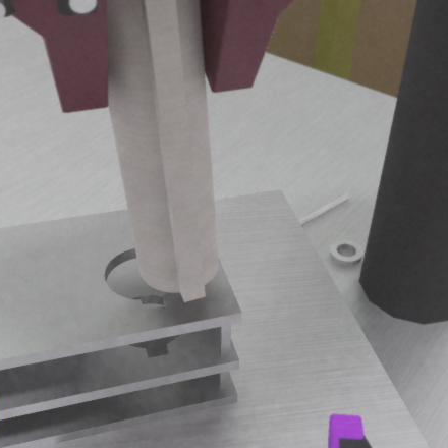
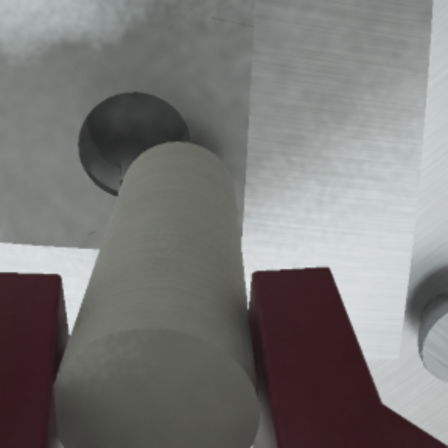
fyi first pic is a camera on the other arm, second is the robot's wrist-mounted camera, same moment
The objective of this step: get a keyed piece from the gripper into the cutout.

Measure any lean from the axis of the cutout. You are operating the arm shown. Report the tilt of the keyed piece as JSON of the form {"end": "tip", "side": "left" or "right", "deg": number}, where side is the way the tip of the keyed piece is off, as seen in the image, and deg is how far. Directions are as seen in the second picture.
{"end": "tip", "side": "right", "deg": 4}
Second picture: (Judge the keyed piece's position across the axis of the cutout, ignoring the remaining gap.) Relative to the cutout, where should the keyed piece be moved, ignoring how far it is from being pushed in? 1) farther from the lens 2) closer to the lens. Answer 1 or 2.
2
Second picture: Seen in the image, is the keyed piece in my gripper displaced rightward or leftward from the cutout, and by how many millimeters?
Rightward, 8.7 mm
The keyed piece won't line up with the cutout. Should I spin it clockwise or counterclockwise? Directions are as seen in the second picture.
Spin it 3° clockwise.
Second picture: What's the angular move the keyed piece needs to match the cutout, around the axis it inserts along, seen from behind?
3 degrees clockwise
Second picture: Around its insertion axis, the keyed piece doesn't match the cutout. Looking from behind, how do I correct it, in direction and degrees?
Clockwise by 3°
